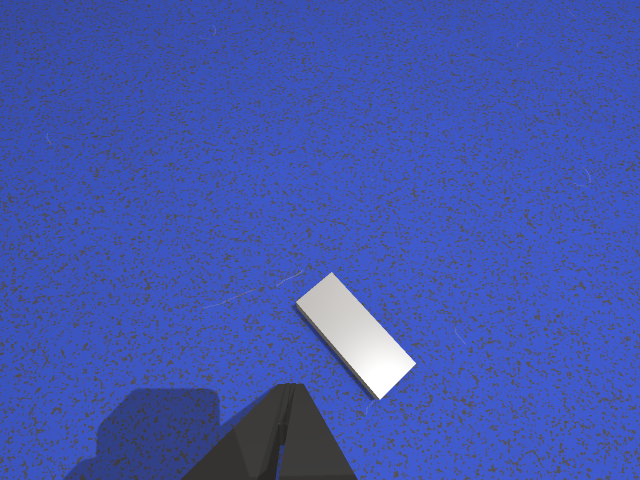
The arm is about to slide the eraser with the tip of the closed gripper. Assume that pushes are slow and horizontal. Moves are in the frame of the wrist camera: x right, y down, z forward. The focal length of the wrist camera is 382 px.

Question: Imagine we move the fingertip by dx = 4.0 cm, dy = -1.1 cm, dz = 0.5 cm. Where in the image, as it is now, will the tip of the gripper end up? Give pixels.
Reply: [380, 361]

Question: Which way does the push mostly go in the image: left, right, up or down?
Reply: right

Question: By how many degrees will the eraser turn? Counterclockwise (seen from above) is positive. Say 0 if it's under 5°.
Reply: 30
